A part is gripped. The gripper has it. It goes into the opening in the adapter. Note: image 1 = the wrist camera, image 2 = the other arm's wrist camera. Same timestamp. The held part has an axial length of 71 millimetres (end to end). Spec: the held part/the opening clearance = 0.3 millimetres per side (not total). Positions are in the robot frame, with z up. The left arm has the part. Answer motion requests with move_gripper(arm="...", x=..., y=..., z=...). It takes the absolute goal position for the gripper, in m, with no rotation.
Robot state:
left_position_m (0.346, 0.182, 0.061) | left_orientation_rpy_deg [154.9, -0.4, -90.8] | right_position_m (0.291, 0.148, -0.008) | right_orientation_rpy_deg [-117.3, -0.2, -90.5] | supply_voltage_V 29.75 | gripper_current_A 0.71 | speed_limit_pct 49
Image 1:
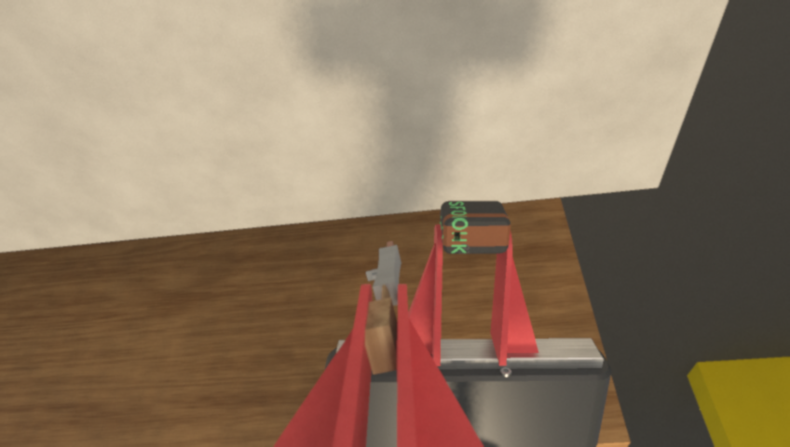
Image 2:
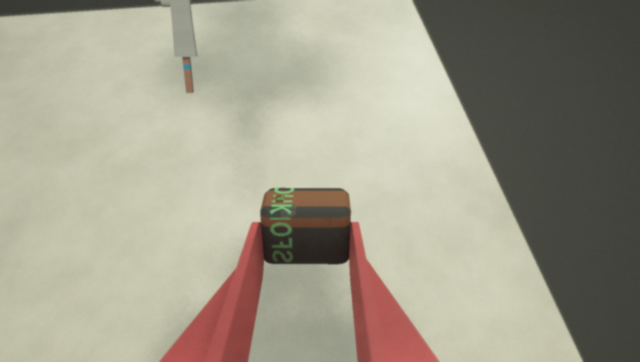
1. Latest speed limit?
49%
